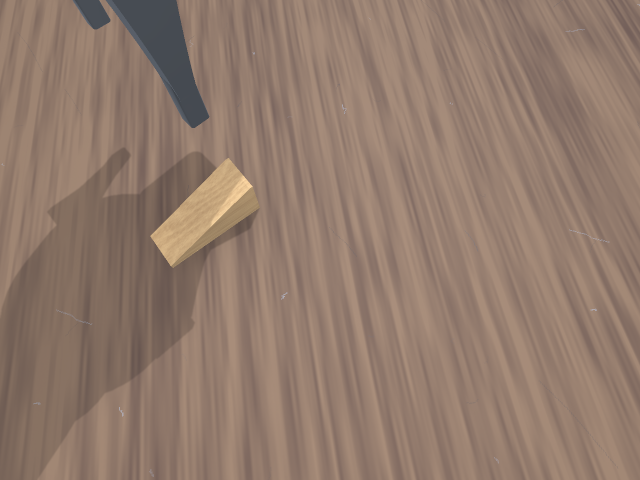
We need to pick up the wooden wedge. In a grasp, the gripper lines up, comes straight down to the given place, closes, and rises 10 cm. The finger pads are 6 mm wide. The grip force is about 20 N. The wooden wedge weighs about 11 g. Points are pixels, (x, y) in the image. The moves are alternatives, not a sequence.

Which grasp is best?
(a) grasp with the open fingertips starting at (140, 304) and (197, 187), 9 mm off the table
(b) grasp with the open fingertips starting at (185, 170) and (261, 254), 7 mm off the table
(b)

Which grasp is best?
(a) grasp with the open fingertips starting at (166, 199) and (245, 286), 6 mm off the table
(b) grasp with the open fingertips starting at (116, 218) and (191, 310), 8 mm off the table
(a)

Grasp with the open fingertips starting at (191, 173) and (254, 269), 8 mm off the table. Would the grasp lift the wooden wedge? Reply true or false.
true

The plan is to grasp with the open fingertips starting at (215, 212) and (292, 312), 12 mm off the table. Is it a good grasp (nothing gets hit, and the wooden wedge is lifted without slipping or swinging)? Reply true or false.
false

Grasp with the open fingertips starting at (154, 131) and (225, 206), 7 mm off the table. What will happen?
A finger hits the wooden wedge on the way in.

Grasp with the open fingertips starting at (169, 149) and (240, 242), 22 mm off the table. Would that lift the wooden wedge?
No.
